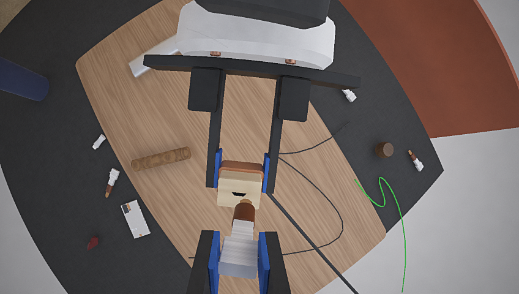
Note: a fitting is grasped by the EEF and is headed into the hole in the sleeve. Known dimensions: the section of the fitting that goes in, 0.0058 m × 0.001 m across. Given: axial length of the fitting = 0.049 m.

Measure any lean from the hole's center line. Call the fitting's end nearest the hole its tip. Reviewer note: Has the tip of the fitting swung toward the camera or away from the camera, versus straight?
The tip has swung 1.6° toward the camera.
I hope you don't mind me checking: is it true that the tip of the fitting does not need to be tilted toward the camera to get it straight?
Yes
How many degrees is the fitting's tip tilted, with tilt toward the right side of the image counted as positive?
2.1°
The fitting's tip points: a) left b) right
b
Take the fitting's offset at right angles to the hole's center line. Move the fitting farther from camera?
No
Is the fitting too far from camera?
Yes
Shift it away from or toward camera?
Toward
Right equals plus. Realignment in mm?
-3.8 mm
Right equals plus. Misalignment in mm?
3.8 mm
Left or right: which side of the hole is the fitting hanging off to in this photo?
right
